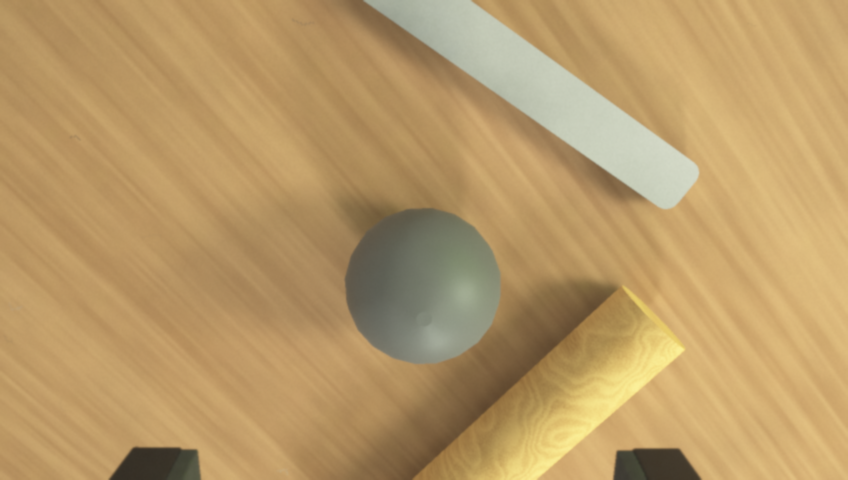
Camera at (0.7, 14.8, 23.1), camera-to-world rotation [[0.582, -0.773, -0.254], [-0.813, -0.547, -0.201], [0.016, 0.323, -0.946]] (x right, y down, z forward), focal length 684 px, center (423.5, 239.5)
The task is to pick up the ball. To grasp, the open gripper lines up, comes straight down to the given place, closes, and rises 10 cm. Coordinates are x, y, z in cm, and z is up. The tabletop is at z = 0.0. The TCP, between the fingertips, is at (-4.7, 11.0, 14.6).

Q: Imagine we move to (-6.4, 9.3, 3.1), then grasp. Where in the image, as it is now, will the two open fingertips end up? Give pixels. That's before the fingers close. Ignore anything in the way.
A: (329, 303) and (520, 304)

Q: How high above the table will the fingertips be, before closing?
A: 3.1 cm

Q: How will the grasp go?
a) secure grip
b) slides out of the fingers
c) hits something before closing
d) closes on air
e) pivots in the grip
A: a

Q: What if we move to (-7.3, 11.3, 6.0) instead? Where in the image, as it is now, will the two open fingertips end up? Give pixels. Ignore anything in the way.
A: (236, 332) and (458, 333)

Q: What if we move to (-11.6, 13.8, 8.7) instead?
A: (32, 459) and (280, 459)

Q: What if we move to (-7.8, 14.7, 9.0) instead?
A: (63, 332) and (334, 334)
